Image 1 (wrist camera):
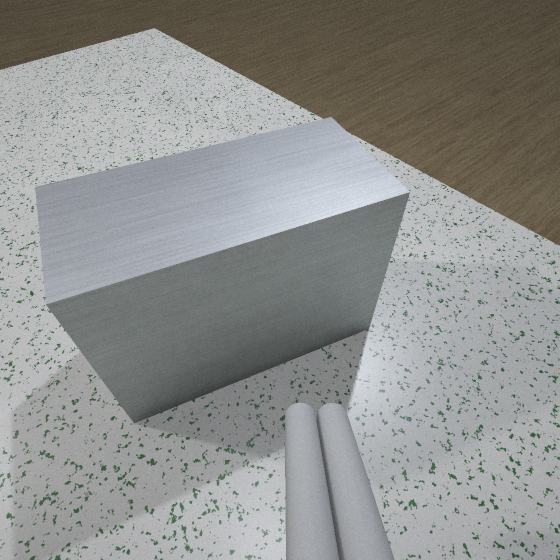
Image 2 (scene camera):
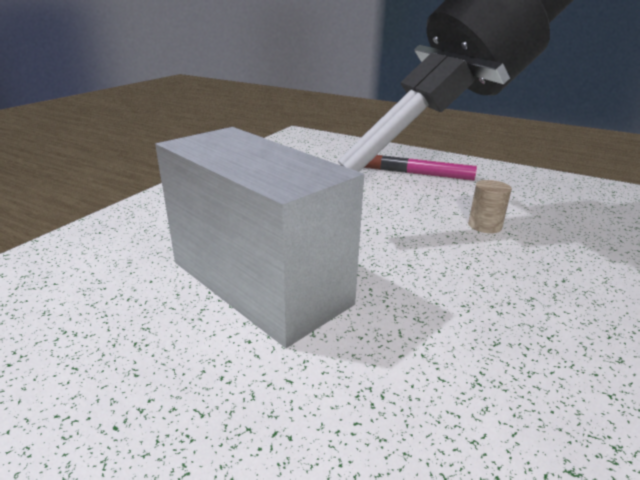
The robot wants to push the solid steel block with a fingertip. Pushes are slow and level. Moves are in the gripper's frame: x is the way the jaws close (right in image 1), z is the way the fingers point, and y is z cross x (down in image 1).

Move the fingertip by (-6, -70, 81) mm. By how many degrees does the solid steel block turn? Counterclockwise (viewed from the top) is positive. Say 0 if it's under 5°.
39

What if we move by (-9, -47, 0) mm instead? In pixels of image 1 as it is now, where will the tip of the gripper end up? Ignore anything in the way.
(285, 264)

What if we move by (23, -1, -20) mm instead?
(416, 461)

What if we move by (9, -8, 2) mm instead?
(347, 392)

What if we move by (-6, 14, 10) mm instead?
(293, 444)

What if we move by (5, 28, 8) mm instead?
(326, 488)

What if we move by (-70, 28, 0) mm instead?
(88, 503)

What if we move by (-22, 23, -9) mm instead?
(238, 511)
